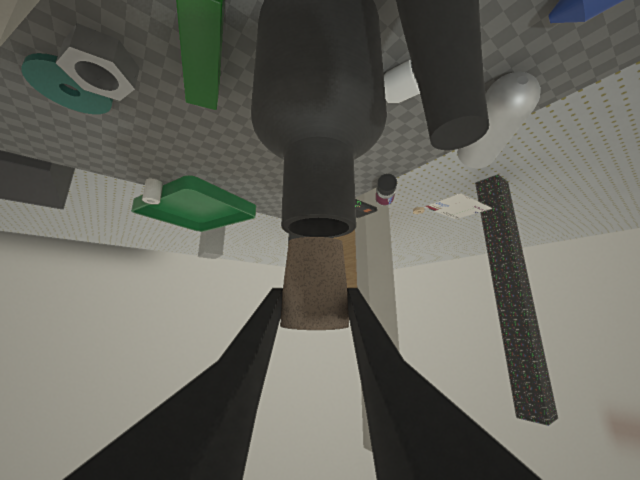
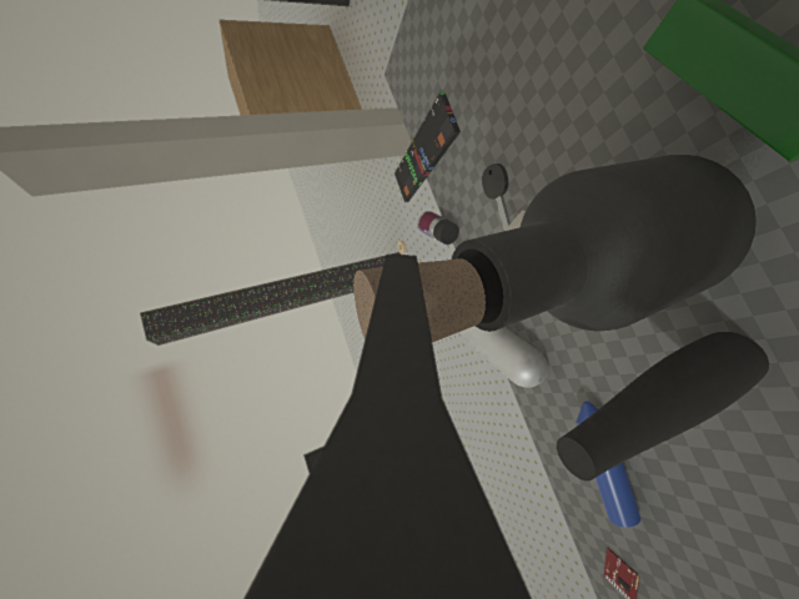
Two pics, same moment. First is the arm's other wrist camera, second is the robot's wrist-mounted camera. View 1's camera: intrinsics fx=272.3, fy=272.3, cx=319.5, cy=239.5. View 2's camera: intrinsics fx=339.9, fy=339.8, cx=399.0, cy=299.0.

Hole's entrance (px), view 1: (318, 228)
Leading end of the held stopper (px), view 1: (315, 242)
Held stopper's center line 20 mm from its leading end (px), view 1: (315, 288)
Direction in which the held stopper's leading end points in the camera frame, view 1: [0.01, -0.98, 0.20]
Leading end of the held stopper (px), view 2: (464, 292)
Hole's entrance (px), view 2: (476, 286)
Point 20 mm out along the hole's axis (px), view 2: (429, 301)
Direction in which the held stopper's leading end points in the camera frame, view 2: [0.92, -0.21, 0.33]
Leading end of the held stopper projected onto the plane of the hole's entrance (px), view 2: (481, 287)
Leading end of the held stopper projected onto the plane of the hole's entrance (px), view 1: (315, 226)
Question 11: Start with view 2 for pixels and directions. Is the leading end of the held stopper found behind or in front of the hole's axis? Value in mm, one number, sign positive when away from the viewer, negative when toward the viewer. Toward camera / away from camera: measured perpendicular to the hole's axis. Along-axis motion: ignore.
-2.8
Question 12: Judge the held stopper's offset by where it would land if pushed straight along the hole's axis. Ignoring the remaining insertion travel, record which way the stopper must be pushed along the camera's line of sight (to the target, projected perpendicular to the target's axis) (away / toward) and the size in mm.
Away, 2.8 mm
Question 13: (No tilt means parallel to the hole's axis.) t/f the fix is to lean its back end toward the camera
true
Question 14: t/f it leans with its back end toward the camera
false
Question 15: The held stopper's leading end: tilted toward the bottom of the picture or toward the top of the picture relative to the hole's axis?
Down
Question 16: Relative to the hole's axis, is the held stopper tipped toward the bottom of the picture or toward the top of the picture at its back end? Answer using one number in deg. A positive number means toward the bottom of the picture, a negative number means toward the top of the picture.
-4
